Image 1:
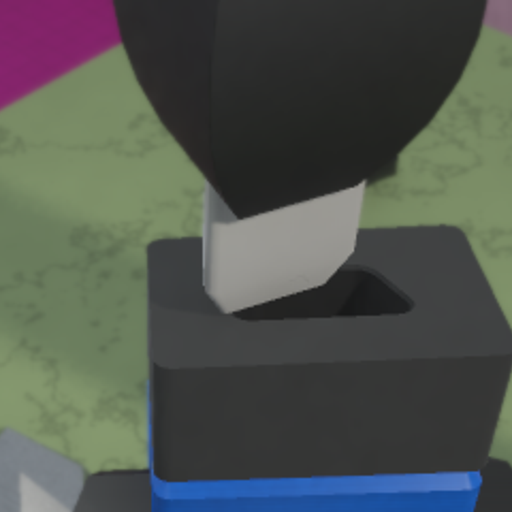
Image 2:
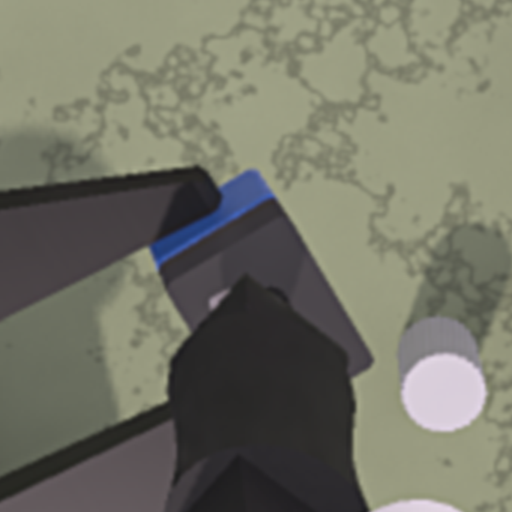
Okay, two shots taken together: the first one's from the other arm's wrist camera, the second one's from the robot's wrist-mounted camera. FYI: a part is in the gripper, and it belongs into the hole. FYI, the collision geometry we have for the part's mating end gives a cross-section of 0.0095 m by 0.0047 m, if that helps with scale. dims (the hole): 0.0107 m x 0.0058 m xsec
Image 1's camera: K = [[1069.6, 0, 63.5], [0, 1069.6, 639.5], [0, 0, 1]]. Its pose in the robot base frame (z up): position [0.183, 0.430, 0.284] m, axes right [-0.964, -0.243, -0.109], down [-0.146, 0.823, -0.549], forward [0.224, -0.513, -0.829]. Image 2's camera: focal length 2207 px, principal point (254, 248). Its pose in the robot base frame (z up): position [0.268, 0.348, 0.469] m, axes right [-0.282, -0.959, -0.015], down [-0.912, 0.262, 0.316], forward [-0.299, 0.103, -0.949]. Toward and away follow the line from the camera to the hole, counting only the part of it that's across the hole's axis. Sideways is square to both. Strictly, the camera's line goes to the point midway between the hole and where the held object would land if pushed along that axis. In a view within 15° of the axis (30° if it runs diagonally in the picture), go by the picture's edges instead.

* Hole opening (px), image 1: (317, 291)
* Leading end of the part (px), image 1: (263, 282)
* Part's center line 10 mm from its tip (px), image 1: (277, 126)
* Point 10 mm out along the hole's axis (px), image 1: (336, 124)
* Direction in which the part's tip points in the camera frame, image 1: [0.08, 0.57, 0.82]
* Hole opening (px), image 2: (271, 325)
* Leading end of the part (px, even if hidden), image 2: (255, 304)
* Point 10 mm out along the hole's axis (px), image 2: (286, 354)
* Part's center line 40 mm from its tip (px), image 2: (265, 457)
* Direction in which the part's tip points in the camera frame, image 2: [-0.02, -0.33, 0.94]
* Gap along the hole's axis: 1 mm
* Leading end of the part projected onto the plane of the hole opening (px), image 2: (254, 302)
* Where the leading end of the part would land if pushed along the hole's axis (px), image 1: (262, 296)
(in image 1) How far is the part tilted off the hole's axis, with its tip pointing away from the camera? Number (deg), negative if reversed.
+8
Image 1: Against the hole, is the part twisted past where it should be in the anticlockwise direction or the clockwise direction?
anticlockwise
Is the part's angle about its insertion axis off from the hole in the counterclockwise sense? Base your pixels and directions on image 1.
Yes.
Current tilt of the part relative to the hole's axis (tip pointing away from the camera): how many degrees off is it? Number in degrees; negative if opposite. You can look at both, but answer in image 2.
0
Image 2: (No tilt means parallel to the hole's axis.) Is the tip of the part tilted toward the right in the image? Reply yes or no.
yes
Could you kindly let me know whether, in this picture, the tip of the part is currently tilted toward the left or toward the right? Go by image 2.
The tip is tilted toward the right.
